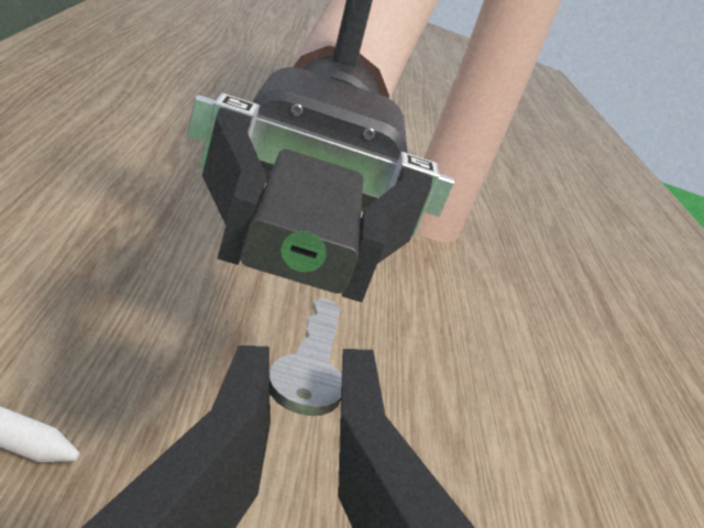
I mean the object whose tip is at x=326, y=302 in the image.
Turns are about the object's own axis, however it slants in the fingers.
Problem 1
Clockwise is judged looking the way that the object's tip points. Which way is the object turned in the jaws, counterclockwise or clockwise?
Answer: Clockwise
